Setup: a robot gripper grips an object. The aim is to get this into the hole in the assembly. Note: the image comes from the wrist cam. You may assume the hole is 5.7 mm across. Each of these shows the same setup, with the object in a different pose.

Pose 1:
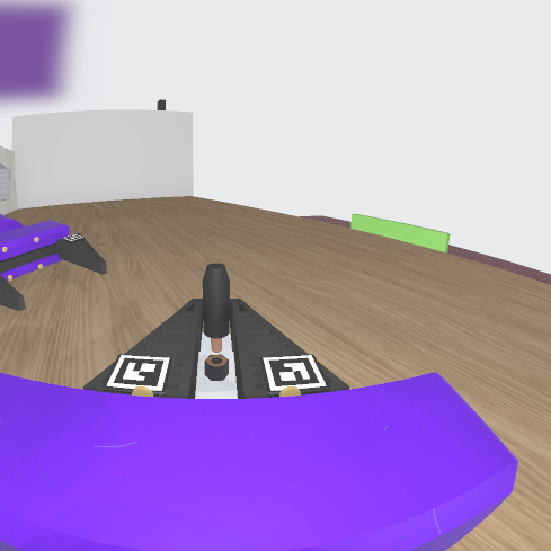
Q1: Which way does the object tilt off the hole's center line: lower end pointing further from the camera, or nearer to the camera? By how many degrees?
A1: 0°

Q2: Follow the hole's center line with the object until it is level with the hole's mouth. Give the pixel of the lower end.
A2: (216, 360)

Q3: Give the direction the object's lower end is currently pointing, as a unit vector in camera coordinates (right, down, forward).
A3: [0.01, 0.97, 0.24]

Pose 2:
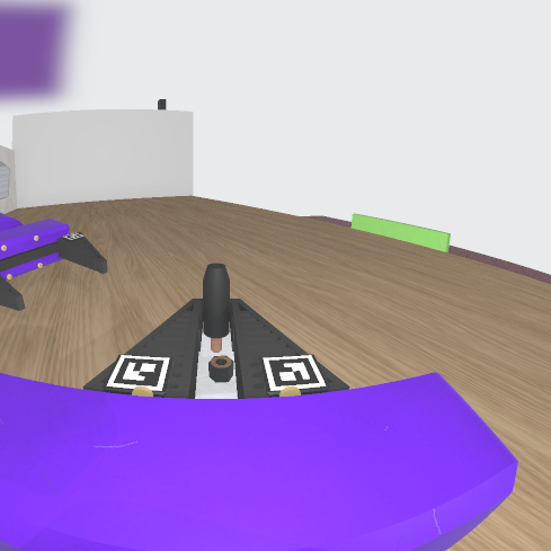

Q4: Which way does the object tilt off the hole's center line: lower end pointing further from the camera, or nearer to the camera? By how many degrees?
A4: 0°

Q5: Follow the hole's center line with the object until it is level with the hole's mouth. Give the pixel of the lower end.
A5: (216, 358)

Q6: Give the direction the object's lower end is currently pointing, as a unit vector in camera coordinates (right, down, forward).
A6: [0.00, 0.97, 0.24]

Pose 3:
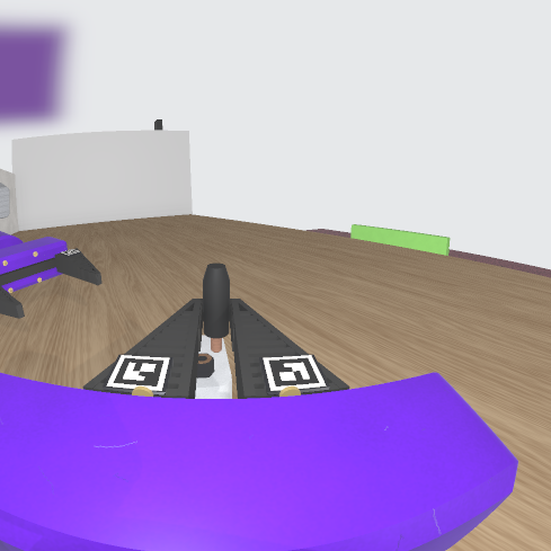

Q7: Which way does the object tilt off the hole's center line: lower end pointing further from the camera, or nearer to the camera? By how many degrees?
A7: further, 4°

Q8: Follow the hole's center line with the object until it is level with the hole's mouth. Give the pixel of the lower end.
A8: (216, 364)

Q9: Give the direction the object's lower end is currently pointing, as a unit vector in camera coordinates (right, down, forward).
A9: [0.00, 0.97, 0.24]

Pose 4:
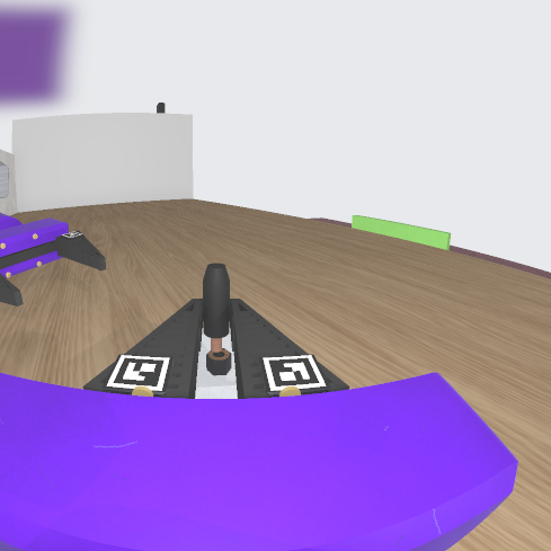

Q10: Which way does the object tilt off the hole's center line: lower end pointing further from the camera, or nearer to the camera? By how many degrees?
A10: further, 1°

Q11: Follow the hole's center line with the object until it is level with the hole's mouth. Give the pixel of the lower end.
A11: (216, 350)

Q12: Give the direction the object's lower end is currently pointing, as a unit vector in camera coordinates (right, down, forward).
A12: [0.00, 0.97, 0.24]
